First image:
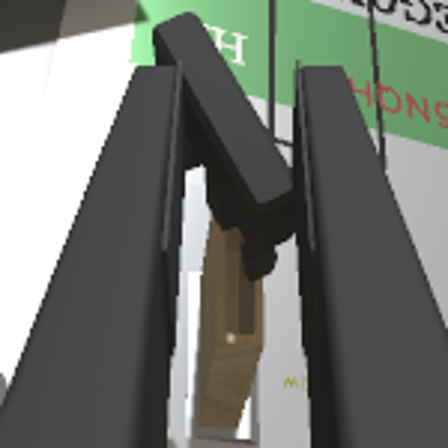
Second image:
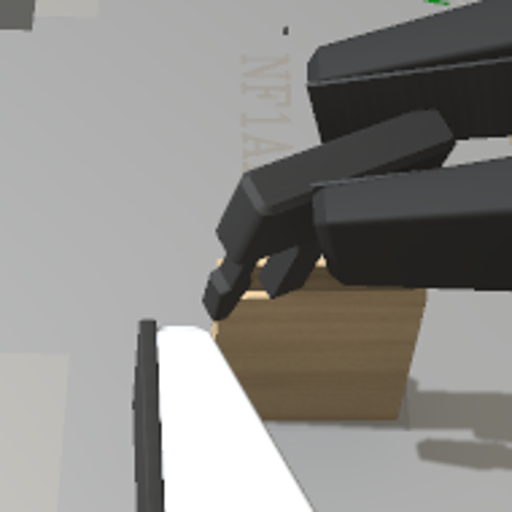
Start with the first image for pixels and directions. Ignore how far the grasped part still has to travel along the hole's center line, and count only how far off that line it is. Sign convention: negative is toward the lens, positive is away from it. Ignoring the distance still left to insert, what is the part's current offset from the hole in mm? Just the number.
6.2
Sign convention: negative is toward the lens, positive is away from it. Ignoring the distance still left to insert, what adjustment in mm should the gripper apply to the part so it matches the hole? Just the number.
-6.2
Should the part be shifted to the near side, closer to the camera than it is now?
Yes
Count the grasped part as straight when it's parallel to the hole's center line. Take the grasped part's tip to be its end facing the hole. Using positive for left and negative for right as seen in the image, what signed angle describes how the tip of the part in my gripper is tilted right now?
-5°
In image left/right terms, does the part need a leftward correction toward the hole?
No
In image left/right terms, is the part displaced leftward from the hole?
Yes
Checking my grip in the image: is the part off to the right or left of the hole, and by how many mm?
Left, 3.5 mm
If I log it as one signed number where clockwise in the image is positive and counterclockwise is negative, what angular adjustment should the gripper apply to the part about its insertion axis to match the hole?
28°
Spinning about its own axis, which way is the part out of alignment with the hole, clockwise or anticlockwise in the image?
It's out anticlockwise.
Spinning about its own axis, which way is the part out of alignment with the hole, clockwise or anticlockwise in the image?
It's out anticlockwise.
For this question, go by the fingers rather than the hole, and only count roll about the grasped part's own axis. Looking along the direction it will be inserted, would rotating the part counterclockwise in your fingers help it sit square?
No
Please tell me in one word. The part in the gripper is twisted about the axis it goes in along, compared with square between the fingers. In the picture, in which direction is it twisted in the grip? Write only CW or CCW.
CCW
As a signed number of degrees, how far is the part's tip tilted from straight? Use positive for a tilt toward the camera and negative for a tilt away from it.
-12°
